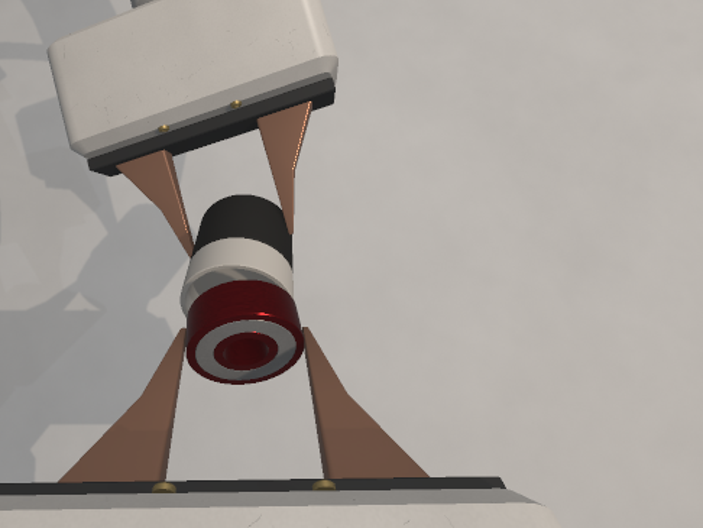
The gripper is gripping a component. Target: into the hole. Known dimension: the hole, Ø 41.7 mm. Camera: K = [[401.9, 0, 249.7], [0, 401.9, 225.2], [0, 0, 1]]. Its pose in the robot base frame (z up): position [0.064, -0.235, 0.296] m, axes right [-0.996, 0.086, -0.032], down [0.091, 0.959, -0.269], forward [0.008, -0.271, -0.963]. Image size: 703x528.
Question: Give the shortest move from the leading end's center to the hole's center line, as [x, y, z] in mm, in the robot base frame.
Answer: [3.4, 2.0, -3.1]
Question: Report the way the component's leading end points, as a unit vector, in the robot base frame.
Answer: [0.05, -0.81, -0.58]
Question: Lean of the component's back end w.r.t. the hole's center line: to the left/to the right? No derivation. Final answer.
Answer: right
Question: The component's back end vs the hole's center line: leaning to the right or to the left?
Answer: right
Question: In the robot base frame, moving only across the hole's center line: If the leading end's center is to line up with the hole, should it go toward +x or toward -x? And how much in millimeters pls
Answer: +x, 3.4 mm
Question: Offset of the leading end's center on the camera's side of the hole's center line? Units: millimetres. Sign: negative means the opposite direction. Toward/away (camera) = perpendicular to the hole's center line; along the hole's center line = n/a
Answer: 4.2
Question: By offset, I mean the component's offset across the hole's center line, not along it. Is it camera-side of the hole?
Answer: Yes.
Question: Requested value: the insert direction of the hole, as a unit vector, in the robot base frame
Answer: [-0.11, -0.78, -0.62]
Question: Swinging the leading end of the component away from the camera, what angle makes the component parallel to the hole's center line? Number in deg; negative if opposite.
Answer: 1
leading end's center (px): [242, 318]
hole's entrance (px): [236, 307]
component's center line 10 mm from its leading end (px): [244, 340]
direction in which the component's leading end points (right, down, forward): [-0.10, -0.62, 0.78]
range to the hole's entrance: 16.4 cm
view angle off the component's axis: 51°
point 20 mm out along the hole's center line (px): [231, 349]
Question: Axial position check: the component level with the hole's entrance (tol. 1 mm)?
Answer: no
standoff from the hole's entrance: 8.9 mm
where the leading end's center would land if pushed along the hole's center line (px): [244, 300]
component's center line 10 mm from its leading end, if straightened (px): [240, 340]
